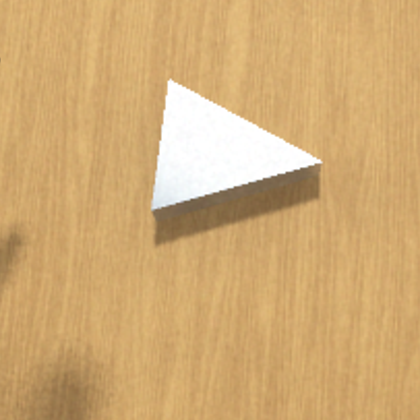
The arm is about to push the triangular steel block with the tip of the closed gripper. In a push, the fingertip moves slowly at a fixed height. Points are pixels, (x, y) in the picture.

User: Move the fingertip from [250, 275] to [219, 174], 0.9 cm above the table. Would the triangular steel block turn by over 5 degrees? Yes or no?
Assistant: No
